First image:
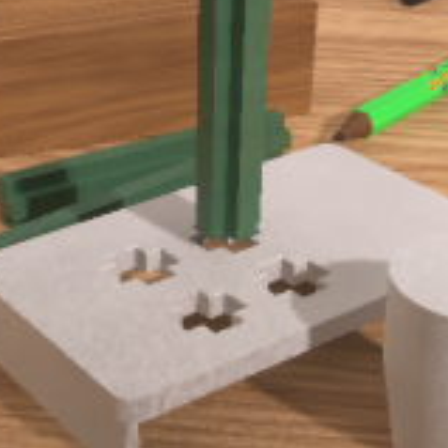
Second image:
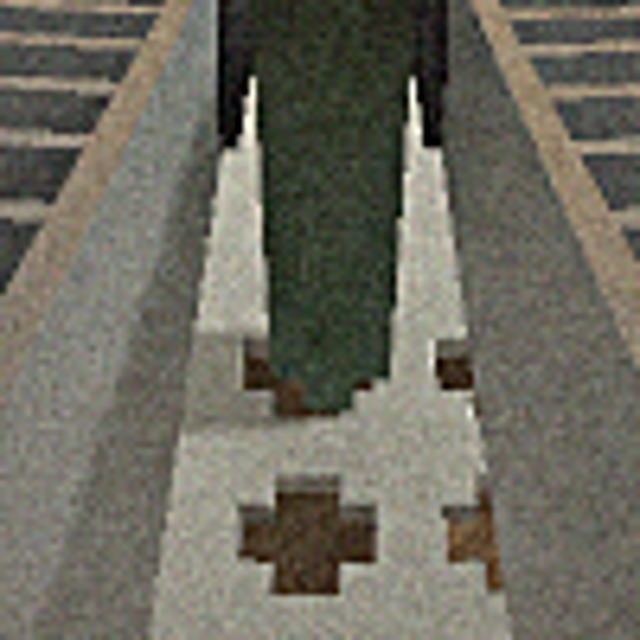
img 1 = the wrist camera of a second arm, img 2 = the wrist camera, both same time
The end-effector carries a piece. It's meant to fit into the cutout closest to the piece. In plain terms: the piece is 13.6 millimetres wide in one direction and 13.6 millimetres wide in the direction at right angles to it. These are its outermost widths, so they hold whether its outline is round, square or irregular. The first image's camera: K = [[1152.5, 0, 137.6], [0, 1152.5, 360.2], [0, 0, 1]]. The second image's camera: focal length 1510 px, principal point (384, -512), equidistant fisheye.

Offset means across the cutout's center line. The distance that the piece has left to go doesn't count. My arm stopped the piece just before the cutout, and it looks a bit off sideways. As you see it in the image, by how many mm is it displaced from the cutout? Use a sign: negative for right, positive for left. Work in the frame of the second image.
-2.7 mm
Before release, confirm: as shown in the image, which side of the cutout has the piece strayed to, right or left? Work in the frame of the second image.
Right
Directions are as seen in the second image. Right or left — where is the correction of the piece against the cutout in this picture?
Left
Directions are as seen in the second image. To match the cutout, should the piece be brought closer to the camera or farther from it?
Farther
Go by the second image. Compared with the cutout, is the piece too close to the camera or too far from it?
Too close
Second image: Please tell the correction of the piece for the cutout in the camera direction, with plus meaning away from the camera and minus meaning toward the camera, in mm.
+1.7 mm
